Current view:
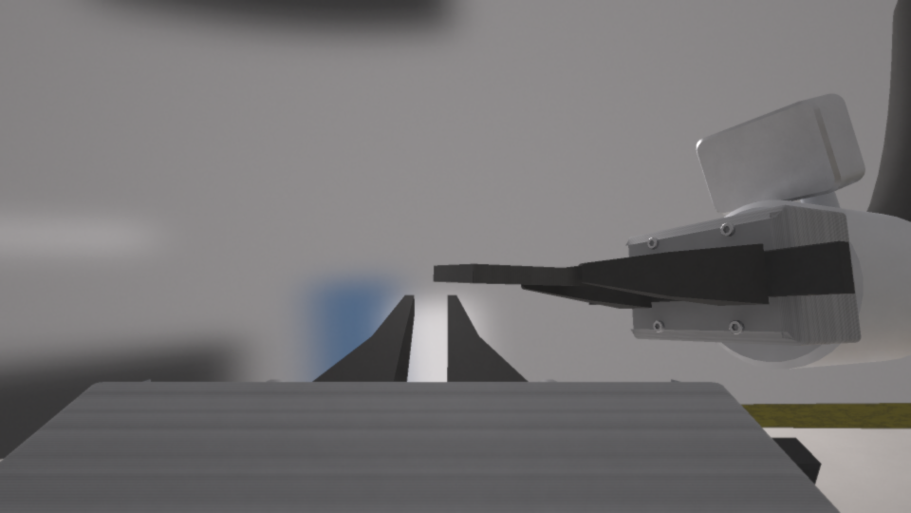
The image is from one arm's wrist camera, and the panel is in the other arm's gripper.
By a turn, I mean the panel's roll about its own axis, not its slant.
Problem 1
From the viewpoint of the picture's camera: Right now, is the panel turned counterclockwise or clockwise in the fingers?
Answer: Clockwise
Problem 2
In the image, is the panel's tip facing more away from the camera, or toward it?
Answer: Toward
